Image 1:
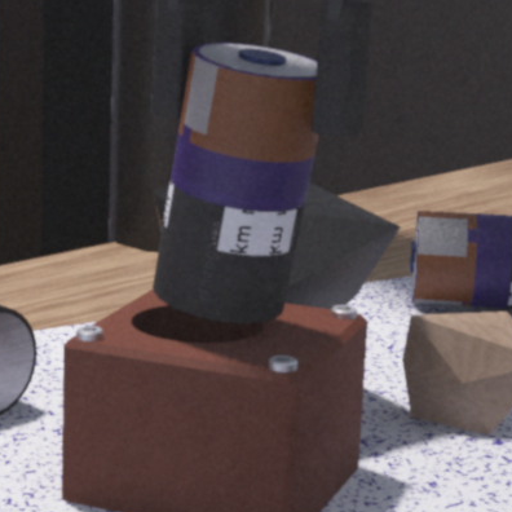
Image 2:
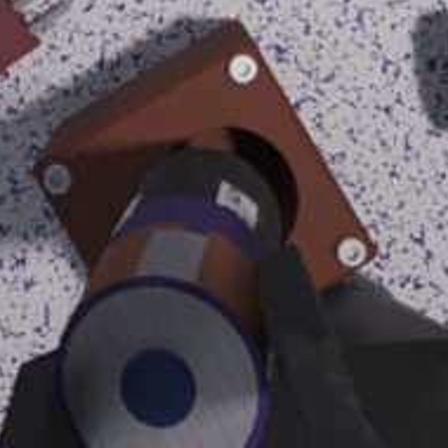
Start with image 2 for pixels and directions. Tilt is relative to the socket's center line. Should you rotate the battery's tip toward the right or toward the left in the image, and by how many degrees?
Toward the left, 9°

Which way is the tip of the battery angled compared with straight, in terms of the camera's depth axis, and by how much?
Toward the camera, 2°

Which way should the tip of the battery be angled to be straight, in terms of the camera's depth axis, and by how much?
Away from the camera, 2°

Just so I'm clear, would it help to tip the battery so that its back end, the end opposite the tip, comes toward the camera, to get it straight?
Yes

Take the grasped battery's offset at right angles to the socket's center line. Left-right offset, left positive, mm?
5 mm

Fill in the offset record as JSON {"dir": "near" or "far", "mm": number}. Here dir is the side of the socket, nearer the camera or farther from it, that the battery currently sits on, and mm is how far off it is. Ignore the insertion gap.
{"dir": "far", "mm": 2}
